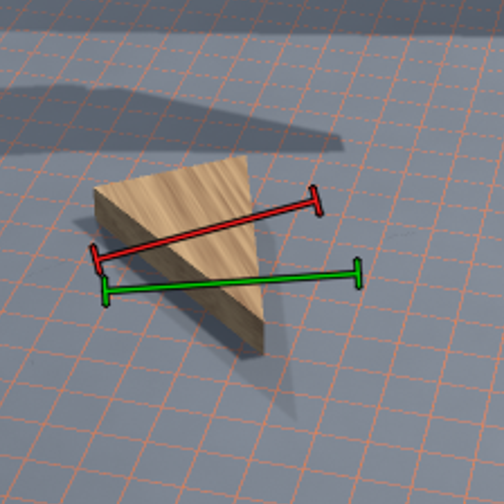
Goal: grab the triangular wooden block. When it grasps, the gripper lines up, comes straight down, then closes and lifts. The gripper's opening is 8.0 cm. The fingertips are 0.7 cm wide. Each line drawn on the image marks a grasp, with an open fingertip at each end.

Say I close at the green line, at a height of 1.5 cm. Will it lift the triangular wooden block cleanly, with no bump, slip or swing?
No
